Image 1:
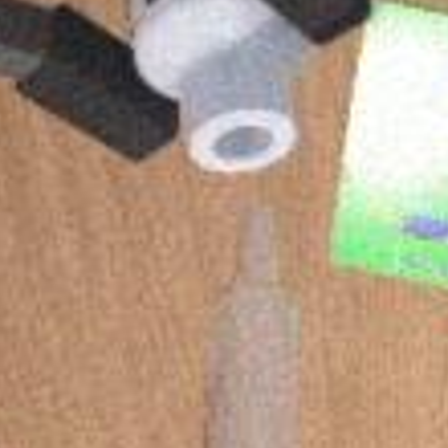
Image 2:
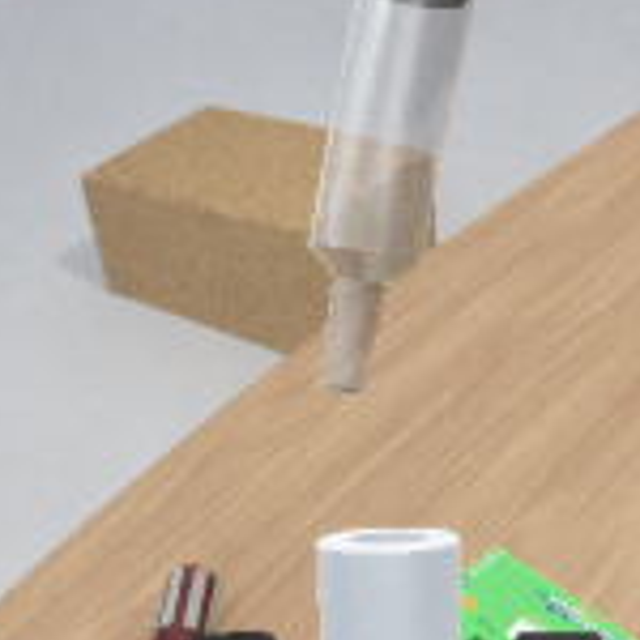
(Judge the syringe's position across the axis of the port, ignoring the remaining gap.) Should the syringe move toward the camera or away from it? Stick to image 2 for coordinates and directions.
away
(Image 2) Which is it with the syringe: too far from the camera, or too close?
Too close to the camera, 5 mm.
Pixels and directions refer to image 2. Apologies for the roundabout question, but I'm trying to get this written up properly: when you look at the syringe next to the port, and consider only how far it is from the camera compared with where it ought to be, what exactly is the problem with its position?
It's too close to the camera
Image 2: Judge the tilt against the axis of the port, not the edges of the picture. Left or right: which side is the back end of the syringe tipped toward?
Right
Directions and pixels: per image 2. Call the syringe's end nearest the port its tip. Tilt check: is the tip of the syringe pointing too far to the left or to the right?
left
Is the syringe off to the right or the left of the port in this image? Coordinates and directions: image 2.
The left
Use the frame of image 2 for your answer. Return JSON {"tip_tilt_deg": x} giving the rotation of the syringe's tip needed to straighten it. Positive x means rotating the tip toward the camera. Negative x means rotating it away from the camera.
{"tip_tilt_deg": 5}
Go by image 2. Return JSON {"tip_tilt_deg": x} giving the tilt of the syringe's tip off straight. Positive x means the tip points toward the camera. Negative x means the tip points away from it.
{"tip_tilt_deg": -5}
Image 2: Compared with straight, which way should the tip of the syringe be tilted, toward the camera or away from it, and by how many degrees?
Toward the camera, 5°
